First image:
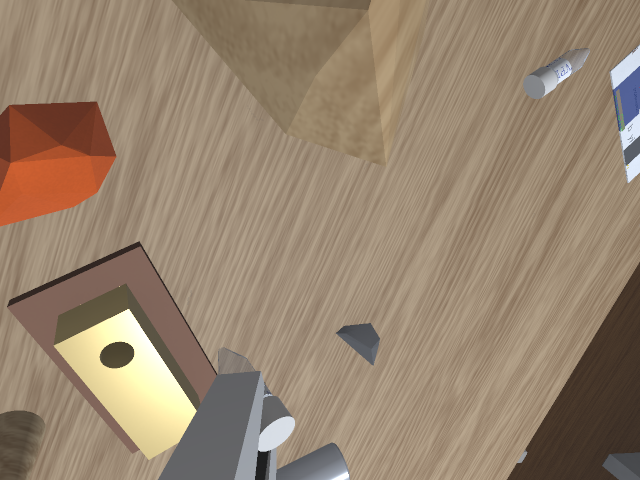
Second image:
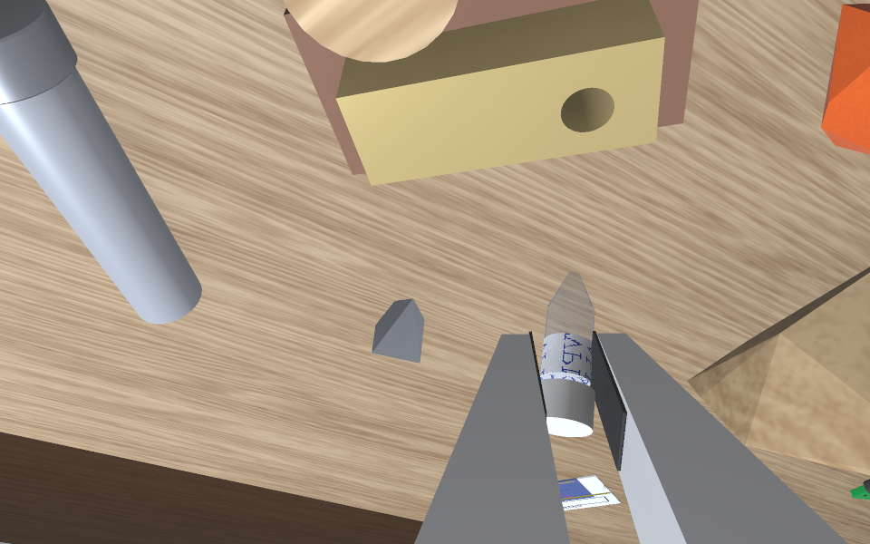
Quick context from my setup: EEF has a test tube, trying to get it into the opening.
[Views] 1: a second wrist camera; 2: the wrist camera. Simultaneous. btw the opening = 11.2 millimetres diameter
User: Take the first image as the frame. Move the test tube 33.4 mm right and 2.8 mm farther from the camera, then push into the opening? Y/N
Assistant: No. That move goes the wrong way. Swing the test tube's tail end 10° left and 9° closer to the camera, pivoting on its tip. Move the test tube 33.4 mm left and 2.8 mm farther from the camera. Then guide it straight in.
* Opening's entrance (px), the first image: (117, 355)
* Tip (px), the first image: (221, 350)
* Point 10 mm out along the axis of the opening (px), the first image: (118, 373)
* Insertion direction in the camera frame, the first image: [-0.42, -0.37, 0.83]
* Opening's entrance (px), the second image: (587, 110)
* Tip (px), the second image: (573, 274)
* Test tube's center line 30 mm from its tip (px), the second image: (563, 394)
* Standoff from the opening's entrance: 17.9 mm
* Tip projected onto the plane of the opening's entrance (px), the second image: (565, 220)
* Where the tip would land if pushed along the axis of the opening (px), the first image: (210, 322)
